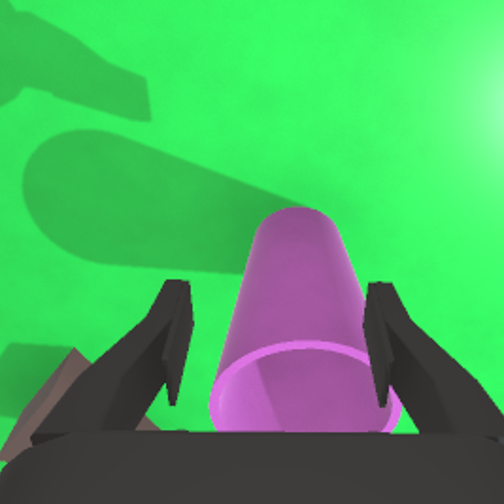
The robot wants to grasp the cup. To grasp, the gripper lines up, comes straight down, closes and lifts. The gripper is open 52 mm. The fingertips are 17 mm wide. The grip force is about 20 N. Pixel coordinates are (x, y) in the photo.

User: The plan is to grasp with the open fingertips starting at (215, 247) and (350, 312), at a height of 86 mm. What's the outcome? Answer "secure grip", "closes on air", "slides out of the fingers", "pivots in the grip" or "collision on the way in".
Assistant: collision on the way in
